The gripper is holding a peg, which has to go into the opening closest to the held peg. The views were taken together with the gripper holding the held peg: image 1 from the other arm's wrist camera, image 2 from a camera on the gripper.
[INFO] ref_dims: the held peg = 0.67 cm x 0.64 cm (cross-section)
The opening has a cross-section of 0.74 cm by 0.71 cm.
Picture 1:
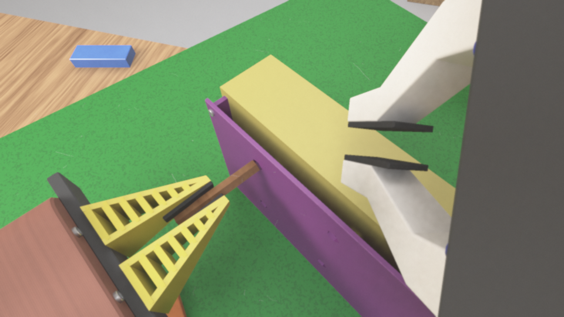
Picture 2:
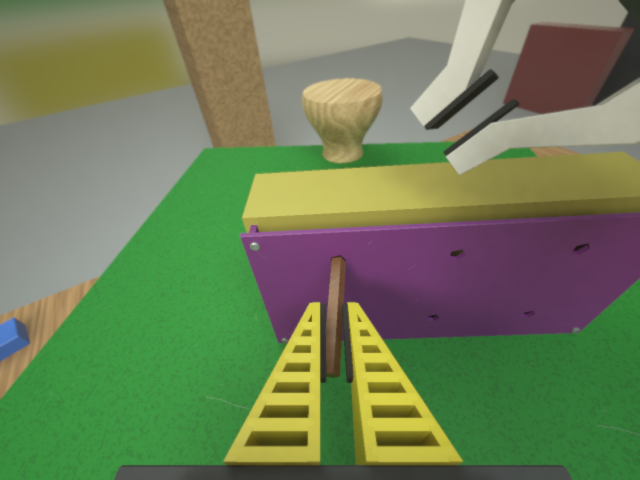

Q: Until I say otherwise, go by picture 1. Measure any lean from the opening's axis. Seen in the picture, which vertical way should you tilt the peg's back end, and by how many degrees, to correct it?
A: Down, 2°

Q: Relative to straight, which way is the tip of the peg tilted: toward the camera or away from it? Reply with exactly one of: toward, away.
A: toward

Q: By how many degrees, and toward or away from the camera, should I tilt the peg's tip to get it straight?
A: 9 degrees, away from the camera.

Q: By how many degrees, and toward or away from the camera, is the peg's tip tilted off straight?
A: 9 degrees, toward the camera.
